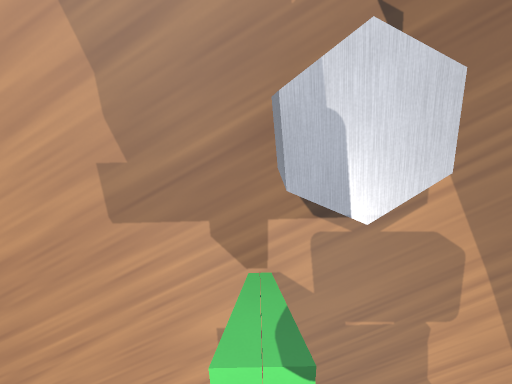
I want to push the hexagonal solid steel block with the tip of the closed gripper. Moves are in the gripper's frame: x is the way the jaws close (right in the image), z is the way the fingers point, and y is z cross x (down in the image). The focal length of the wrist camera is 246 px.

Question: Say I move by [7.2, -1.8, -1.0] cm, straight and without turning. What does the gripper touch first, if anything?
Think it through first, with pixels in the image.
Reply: Path of the gripper's tip: [260, 281] to [438, 256]
Height above the table: 0.9 cm to 1.9 cm
Nothing is in the way.
Answer: Nothing
